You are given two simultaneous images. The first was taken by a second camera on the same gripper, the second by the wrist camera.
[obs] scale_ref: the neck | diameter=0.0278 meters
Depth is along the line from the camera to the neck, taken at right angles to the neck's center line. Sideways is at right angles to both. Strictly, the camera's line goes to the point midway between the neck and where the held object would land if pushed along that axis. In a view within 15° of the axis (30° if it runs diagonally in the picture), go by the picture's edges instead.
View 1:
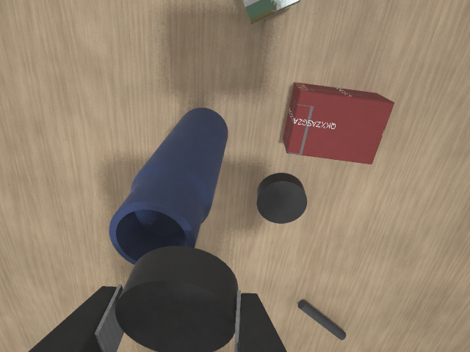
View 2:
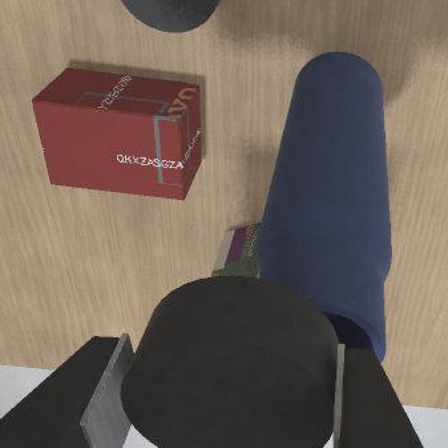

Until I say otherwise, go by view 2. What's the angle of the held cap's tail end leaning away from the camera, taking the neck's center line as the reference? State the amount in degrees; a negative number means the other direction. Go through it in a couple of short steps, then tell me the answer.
Leading end at (244, 344)
10 mm back along its center line: (231, 398)
If it were straight, that would be at (232, 400)
The difference has a component of 1.8 px towards the camera
At about 3.57 px/mm, that's 1.8 / 3.57 = 0.5 mm
Its tail end leans asin(0.5 / 10) = 3° that way, so its leading end points away from the camera
Answer: -3
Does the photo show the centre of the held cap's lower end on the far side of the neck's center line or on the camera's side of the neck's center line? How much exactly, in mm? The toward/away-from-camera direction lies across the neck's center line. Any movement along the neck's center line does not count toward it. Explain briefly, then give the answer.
View 2: leading end at (244, 344), neck at (315, 348)
View 1: leading end at (184, 285), neck at (151, 239)
Let g be the gap along the axis, d the offset away from view 2's camera, and s the offset to the right in view 2
s ≈ -13.0 mm
In view 2 it looks 0.4 mm out along the axis: 0.82 g + 0.57 d + 0.04 s = 0.4
In view 1 it looks 8.5 mm out along the axis: 0.68 g - 0.69 d + 0.23 s = 8.5
Solving: g = 7.5 mm, d = -9.2 mm
Answer: Camera's side, 9.2 mm
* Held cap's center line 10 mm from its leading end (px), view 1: (177, 314)
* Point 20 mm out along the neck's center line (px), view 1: (127, 290)
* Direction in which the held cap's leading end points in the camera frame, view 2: [0.05, -0.50, 0.87]
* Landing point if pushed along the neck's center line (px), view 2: (252, 309)
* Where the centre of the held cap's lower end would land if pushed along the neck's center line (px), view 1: (189, 267)
